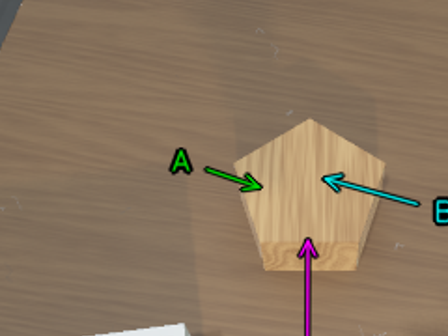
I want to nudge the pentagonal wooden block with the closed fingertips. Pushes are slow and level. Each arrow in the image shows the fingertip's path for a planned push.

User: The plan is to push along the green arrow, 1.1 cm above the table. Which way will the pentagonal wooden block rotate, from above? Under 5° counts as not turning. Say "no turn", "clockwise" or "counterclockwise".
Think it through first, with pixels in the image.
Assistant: The push goes from (206, 169) to (258, 187).
In the image, it goes mostly right.
The center of mass is at (310, 201).
The push's line passes through the center of mass.
Pushing right, through the center of mass, slides it with almost no turn.
Answer: no turn
